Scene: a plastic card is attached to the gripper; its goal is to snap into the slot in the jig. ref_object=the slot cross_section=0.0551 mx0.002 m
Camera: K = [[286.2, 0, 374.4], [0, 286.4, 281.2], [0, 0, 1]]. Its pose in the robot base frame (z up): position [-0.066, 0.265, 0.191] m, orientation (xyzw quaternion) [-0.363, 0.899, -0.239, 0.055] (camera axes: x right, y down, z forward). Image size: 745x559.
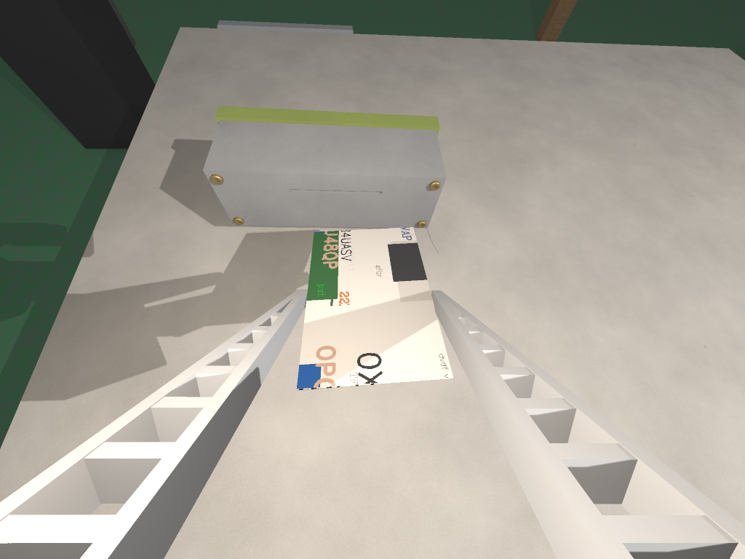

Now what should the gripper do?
Swing the plastic card's tail end 14° away from the viewer, pivoting on its tip. Twist it 4° clockwise, as seen from its tail end. Move the plastic card 1.57 cm to the left and 0.45 cm away from the viewer. Then guide it straight in.
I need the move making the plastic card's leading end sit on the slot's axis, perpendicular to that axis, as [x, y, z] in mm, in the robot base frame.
[11.1, 11.2, -4.5]
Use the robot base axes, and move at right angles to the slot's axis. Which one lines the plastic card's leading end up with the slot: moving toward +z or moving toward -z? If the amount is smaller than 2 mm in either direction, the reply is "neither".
-z
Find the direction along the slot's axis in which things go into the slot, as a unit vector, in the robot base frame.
[0.71, -0.70, 0.00]
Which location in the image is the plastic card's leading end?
x=364, y=229
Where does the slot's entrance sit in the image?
x=336, y=191
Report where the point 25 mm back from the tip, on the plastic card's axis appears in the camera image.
x=366, y=261
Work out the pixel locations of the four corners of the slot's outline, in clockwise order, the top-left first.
x=290, y=189, x=381, y=191, x=381, y=194, x=291, y=191
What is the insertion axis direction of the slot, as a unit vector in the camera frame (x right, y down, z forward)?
[-0.04, -0.88, 0.47]
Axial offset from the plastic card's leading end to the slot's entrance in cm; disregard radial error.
3.23 cm
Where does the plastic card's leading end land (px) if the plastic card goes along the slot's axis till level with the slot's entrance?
x=362, y=186
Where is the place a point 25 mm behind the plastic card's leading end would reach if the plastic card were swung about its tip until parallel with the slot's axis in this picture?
x=365, y=269
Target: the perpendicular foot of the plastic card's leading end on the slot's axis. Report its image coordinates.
x=335, y=234
